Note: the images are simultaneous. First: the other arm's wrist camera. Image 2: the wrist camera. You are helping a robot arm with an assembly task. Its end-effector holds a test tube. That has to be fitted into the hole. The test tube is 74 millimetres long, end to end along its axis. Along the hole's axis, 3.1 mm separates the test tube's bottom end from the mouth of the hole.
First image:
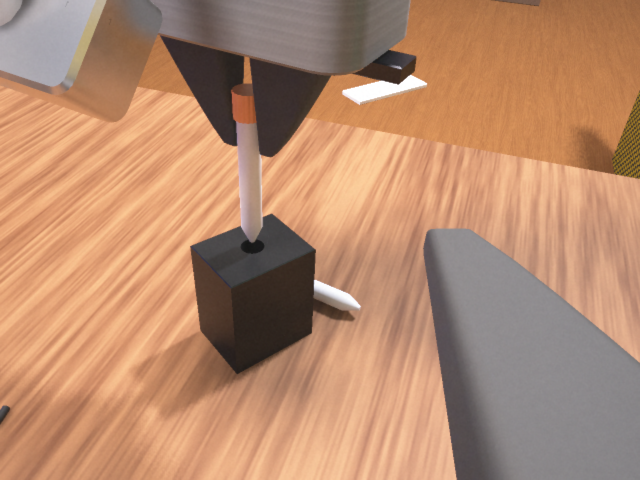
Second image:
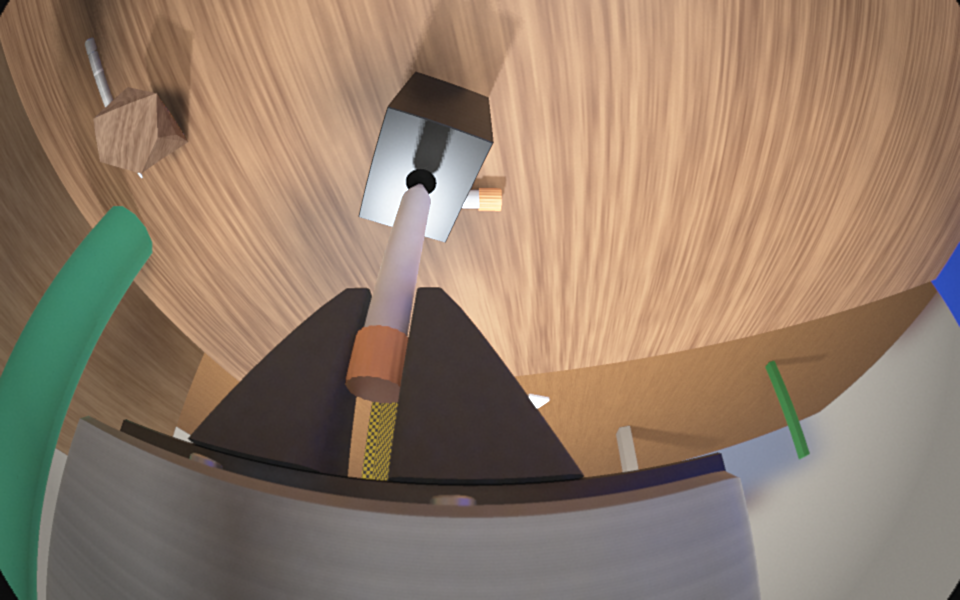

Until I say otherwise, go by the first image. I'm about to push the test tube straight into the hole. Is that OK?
Yes. It's lined up and straight, so slide it straight in.
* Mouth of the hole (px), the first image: [252, 246]
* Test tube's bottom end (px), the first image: [252, 240]
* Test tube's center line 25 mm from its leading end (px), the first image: [250, 195]
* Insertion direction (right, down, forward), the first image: [-0.04, 0.79, 0.61]
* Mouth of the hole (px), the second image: [420, 182]
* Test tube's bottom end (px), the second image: [419, 187]
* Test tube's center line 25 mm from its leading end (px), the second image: [408, 231]
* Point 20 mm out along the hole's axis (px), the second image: [412, 215]
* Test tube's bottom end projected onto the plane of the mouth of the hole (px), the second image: [421, 182]
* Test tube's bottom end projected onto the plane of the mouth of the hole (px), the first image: [252, 246]
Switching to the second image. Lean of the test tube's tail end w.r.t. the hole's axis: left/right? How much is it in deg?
0 degrees
